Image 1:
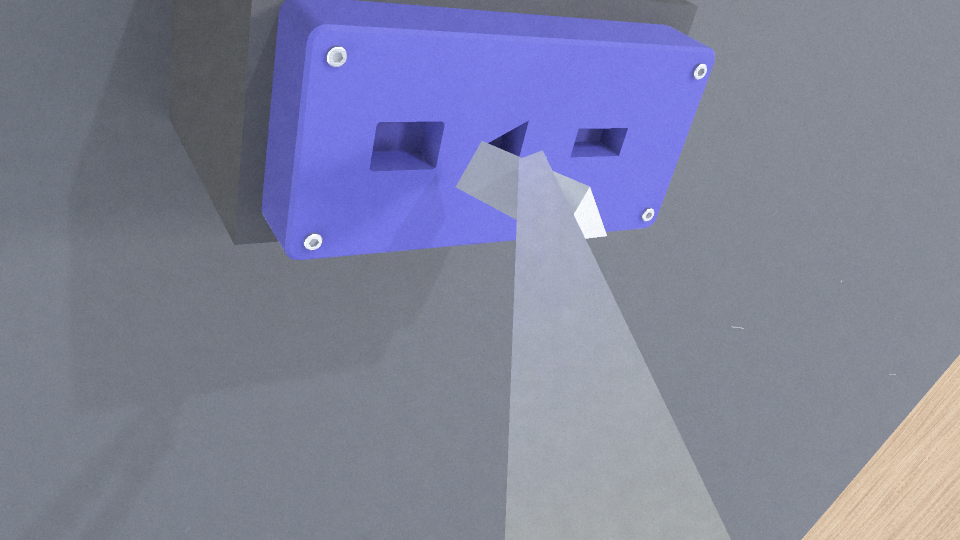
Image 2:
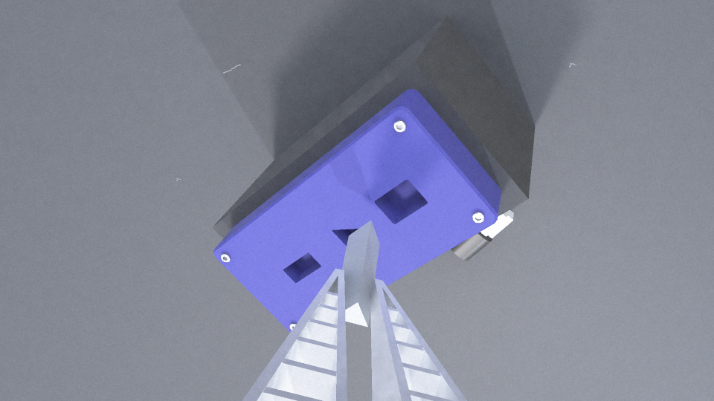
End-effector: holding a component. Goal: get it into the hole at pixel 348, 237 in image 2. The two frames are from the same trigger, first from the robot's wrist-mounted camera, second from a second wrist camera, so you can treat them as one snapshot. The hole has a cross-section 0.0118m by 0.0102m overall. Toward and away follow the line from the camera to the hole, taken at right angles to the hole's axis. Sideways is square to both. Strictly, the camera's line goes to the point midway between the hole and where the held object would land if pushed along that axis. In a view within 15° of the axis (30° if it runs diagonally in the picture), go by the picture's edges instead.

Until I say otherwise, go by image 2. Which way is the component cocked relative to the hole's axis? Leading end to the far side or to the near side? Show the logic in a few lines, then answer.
Leading end at (366, 233)
30 mm back along its center line: (355, 300)
If it were straight, that would be at (339, 286)
The difference has a component of 6.9 px to the far side
At about 2.52 px/mm, that's 6.9 / 2.52 = 2.7 mm
Its tail end leans asin(2.7 / 30) = 5° that way, so its leading end points to the near side
So: near side
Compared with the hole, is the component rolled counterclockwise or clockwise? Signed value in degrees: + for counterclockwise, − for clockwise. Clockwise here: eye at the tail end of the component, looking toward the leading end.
31
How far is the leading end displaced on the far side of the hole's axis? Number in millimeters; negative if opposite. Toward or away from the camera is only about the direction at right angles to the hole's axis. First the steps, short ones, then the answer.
Image 2: leading end at (366, 233), hole at (348, 237)
Image 1: leading end at (479, 170), hole at (510, 144)
Let g be the gap along the axis, d the offset away from image 2's camera, and s the offset to the right in image 2
s ≈ 5.0 mm
In image 2 it looks -4.1 mm out along the axis: 0.6 g + 0.8 d - 0.01 s = -4.1
In image 1 it looks 8.4 mm across the axis (down is positive): -0.84 d - 0.54 s = 8.4
Solving: g = 10.9 mm, d = -13.2 mm
So: -13.2
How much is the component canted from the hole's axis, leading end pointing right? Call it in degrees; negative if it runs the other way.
-12
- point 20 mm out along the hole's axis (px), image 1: (558, 185)
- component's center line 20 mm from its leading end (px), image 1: (533, 196)
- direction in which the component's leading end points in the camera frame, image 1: [-0.51, -0.34, 0.79]
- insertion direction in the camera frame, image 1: [-0.48, -0.54, 0.69]
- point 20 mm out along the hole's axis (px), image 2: (331, 268)
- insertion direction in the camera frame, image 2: [0.28, -0.48, 0.83]
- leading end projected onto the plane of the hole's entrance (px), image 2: (374, 217)
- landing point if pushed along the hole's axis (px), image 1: (456, 148)
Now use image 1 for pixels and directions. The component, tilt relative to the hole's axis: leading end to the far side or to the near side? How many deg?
far side, 8 degrees
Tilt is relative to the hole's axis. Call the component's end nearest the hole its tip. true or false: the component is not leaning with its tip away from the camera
false
